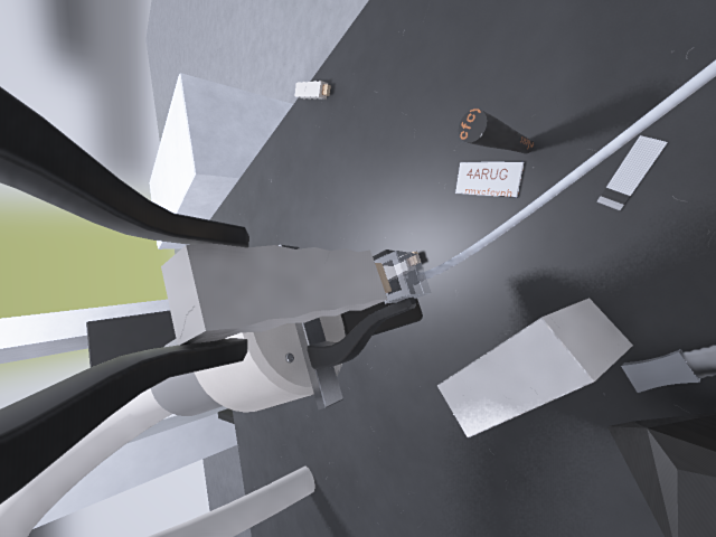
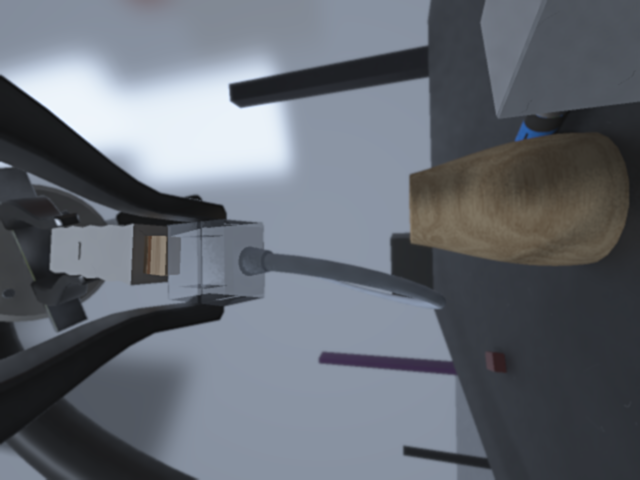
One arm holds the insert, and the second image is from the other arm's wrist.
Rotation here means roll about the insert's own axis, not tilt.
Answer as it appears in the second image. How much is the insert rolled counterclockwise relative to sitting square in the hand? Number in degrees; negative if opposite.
-19
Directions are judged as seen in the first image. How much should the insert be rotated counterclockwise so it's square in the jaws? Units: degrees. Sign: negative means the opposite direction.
-19
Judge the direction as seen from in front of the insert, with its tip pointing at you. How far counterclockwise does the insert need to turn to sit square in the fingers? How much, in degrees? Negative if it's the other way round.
19
